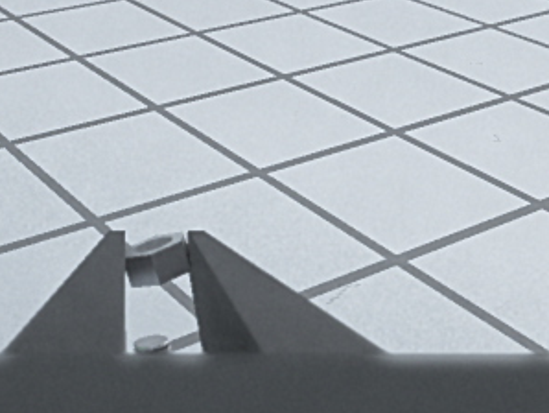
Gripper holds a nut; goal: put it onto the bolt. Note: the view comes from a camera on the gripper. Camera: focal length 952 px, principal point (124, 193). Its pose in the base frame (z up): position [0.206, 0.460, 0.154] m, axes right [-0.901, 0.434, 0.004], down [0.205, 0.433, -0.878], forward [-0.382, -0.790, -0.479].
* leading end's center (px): (162, 275)
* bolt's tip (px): (150, 341)
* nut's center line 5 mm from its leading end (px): (152, 245)
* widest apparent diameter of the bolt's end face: 36 px
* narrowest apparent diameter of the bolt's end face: 12 px
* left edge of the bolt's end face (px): (132, 343)
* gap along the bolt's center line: 11 mm
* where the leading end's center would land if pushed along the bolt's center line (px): (171, 340)
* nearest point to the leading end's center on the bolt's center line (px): (141, 275)
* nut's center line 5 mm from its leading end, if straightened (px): (158, 244)

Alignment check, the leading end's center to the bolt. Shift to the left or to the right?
left

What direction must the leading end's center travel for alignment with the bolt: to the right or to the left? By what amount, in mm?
left, 3 mm

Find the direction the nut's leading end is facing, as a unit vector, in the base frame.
[-0.16, 0.40, -0.90]

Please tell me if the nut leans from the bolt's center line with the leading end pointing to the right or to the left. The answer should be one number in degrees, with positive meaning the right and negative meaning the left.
10

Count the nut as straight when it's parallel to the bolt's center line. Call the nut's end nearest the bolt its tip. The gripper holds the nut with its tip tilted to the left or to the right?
The tip is tilted to the right.

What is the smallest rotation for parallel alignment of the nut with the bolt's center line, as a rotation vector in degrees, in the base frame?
[-4, -8, -3]

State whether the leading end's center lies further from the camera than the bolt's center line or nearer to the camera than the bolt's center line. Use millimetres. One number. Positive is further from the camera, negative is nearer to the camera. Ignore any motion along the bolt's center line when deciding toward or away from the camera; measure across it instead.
-1

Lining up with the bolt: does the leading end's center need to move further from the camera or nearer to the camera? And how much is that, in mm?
further, 1 mm
